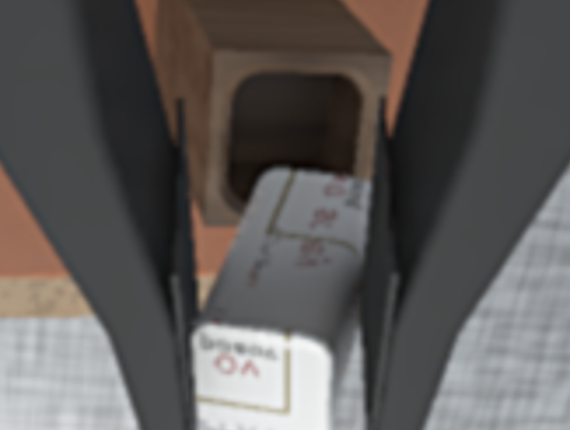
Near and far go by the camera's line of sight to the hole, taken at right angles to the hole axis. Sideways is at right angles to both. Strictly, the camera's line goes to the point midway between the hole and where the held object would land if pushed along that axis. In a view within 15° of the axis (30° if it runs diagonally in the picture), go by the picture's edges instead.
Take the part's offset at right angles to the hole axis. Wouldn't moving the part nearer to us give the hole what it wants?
Yes
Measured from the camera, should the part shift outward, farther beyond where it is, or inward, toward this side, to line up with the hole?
Inward
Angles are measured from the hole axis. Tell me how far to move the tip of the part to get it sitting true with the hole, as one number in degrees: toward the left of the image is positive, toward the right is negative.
26°
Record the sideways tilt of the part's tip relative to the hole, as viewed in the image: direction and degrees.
Right, 26°
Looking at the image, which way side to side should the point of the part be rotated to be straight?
Left
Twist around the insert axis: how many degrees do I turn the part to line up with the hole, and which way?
5°, clockwise
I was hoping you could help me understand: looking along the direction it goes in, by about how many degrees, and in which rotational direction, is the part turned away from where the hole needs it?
5° counterclockwise
